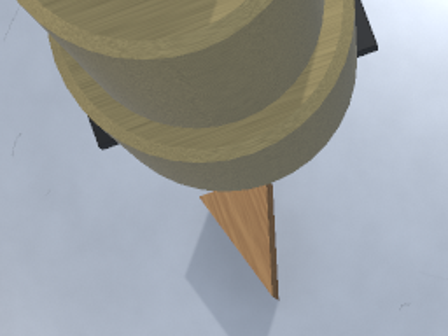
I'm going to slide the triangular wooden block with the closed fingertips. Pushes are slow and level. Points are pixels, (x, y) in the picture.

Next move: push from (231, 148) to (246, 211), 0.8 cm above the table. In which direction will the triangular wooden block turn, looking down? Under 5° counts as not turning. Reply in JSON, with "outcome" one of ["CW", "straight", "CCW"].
{"outcome": "straight"}
